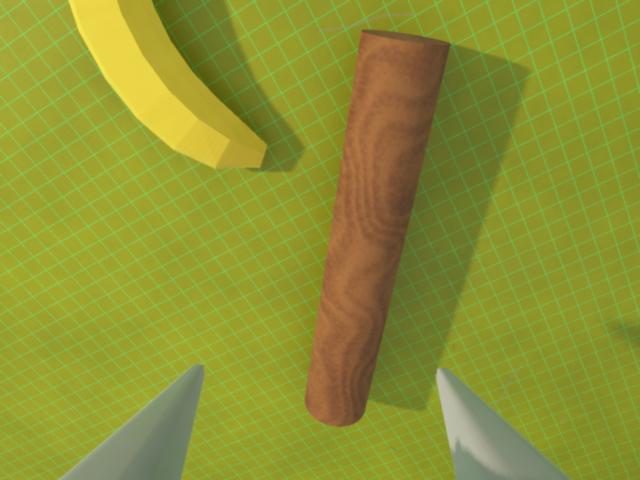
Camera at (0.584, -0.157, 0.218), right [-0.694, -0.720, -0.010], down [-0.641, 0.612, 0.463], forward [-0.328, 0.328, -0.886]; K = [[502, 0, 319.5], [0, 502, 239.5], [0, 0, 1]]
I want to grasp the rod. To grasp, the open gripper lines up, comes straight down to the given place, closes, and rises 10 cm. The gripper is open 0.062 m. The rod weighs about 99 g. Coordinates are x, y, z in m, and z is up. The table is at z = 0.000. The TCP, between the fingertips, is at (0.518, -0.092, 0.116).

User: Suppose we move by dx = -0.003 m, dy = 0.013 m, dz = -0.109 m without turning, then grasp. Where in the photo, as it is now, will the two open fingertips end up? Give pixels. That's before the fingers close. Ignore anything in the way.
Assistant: (241, 228) and (373, 229)

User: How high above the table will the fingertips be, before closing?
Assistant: 0.007 m

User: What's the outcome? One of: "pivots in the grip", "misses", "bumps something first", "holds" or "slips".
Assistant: bumps something first

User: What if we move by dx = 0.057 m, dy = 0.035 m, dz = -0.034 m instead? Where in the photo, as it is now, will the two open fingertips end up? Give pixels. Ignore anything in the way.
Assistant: (14, 252) and (212, 254)

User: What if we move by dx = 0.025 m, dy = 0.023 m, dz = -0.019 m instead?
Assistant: (102, 319) and (310, 322)

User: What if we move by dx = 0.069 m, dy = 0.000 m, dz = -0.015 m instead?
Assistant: (3, 173) and (253, 176)

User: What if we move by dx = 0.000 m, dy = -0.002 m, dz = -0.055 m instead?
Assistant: (239, 262) and (410, 264)
